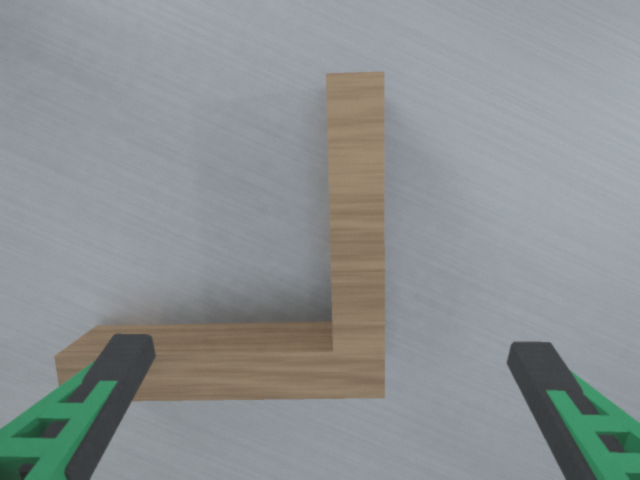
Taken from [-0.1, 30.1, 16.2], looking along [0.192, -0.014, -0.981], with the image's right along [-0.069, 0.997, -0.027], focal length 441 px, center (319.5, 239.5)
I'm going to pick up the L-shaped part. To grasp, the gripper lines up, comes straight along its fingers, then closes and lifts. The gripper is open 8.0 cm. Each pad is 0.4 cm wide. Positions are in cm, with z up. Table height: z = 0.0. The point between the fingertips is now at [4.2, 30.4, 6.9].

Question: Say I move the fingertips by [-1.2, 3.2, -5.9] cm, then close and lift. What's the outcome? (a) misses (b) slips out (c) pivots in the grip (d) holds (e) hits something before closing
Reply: d

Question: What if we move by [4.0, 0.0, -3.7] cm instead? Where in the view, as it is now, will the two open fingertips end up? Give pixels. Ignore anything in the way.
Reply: [199, 411] and [444, 416]

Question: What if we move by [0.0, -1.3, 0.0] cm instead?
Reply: [98, 341] and [450, 348]
